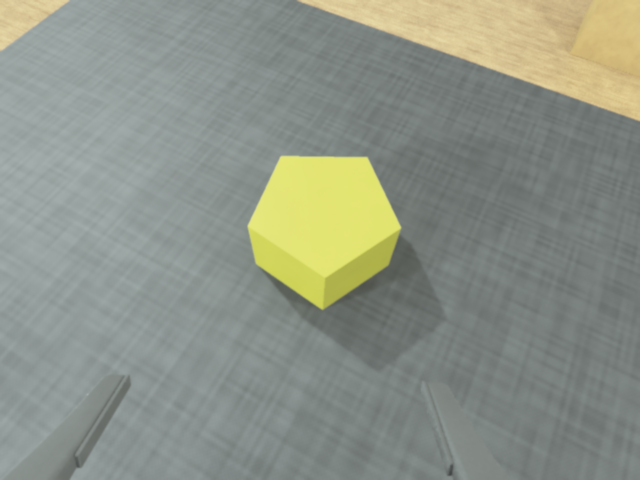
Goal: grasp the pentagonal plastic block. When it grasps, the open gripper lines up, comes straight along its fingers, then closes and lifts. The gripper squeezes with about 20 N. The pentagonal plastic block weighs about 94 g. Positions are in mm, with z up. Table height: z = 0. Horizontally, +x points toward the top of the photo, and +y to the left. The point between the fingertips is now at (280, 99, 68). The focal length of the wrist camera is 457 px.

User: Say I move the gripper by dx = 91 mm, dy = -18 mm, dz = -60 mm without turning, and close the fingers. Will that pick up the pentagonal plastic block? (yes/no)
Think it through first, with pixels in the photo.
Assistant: Open fingertips: (244, 223) and (412, 228)
Their height above the table: 8 mm
Way in: clear.
The fingers overlap it by 46 mm from their tips.
Width at the pads: 65 mm
Once gripped, the pads press on it head-on.
Weight: about 94 g
Center of mass: (323, 227)
The pads can hold that.
Answer: yes

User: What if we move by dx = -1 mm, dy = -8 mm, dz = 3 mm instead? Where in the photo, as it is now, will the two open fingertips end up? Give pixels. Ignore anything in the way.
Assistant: (154, 381) and (451, 388)

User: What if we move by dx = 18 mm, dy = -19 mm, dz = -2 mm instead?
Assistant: (205, 322) and (473, 329)

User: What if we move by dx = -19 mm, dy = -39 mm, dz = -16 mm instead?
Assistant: (266, 456) and (545, 462)

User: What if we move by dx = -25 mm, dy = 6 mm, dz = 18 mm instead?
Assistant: (53, 471) and (422, 478)

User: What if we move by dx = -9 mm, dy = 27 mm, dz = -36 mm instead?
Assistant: (82, 427) and (325, 433)
